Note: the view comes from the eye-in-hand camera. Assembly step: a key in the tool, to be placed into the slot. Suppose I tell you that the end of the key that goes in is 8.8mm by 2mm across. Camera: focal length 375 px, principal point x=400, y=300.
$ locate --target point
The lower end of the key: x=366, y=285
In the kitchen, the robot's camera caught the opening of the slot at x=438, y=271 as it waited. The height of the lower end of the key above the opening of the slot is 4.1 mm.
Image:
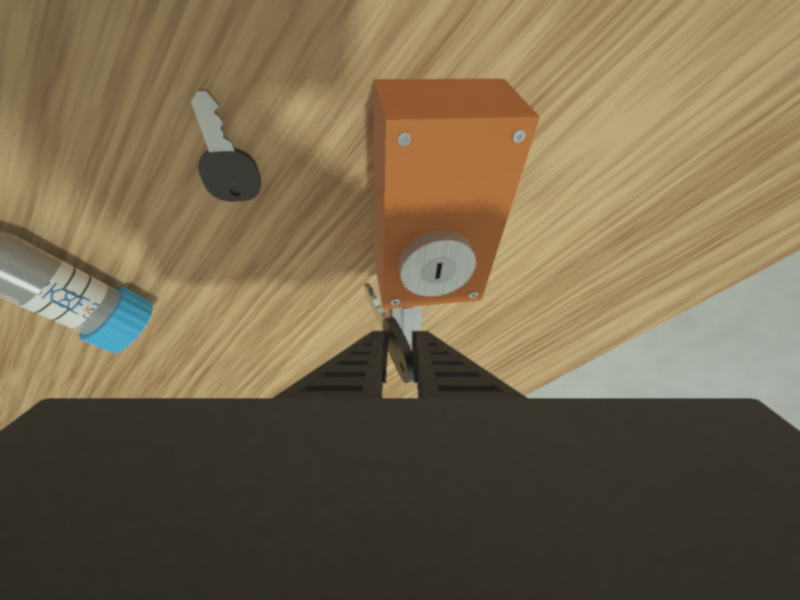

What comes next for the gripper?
Swing the key's tail end 14.1° to the left and 5.7° nearer to the camera, pivoting on its leading end. Roll it 3.6° clockwise, as seen from its tail end. Move the key 28.6 mm to the right and 5.6 mm further from the camera. Then push it straight in.
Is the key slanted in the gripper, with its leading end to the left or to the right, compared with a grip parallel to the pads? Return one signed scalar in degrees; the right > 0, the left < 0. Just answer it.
-23.8
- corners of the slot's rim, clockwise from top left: x=437, y=262, x=443, y=262, x=440, y=278, x=434, y=279
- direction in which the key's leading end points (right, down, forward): [-0.40, -0.72, 0.56]
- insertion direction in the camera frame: [-0.16, -0.74, 0.65]
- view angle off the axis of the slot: 46.8°
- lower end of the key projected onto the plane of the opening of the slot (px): x=365, y=277
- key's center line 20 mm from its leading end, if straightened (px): x=371, y=327
